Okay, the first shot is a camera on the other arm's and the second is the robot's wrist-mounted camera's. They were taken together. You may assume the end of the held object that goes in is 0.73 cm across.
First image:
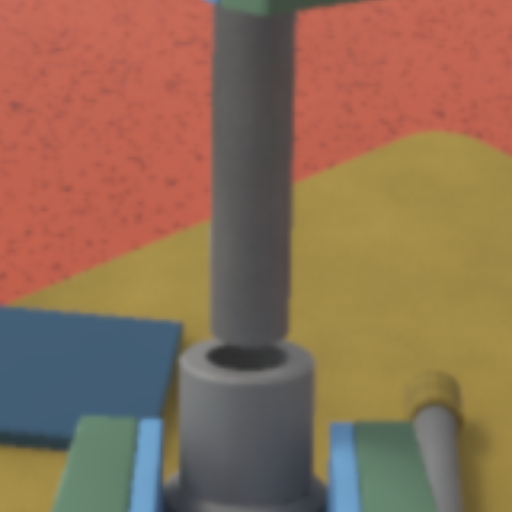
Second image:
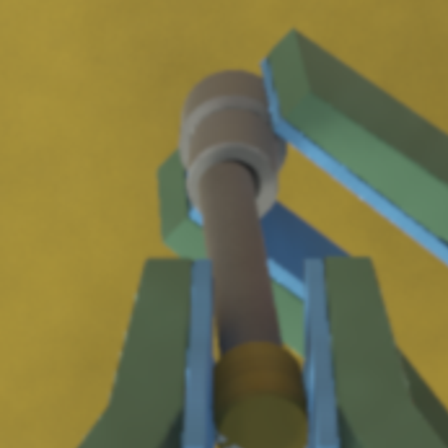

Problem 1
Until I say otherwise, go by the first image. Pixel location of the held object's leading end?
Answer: (249, 329)
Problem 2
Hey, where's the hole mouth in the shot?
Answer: (247, 356)
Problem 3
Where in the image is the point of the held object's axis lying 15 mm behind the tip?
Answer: (252, 176)
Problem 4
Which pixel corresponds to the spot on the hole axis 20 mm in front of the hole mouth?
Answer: (251, 143)
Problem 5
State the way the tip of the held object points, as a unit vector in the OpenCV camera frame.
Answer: [-0.02, 0.94, 0.33]
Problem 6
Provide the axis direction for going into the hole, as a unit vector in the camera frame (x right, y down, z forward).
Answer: [-0.02, 0.98, 0.22]
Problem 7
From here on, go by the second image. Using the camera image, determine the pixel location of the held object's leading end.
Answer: (225, 185)
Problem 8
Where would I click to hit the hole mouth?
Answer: (232, 185)
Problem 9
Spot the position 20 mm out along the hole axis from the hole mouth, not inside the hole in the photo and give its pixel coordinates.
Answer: (231, 255)
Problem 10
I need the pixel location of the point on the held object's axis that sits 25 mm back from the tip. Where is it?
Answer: (241, 290)
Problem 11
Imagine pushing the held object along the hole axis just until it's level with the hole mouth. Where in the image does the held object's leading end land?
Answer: (225, 178)
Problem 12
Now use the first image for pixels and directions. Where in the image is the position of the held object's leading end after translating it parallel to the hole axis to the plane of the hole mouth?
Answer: (249, 351)
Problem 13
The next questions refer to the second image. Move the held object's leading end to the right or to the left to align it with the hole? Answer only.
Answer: right
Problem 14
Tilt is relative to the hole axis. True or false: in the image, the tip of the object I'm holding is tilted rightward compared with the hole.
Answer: False
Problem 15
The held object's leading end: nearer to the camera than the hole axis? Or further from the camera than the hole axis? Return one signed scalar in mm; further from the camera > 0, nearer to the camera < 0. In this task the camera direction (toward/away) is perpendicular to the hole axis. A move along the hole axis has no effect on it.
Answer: -1.0
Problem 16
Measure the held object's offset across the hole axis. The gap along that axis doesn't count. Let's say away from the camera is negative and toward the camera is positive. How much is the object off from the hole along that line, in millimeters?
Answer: +1.0 mm
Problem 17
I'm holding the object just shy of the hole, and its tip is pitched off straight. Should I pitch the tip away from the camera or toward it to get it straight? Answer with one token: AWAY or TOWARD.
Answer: AWAY
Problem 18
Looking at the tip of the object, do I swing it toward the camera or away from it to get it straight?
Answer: Away
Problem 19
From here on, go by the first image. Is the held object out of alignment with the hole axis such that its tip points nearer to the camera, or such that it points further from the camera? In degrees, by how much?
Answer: 7° further
